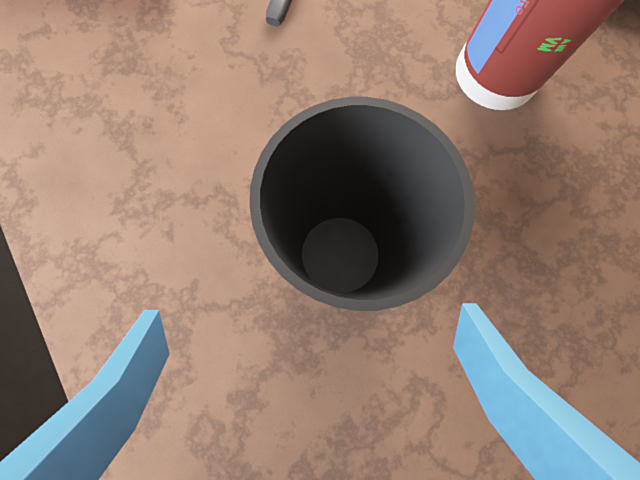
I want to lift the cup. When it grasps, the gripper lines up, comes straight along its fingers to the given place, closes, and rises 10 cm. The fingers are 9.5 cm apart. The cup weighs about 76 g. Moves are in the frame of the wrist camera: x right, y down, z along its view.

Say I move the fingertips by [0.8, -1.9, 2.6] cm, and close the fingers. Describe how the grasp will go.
It's held firmly, and lifts cleanly.
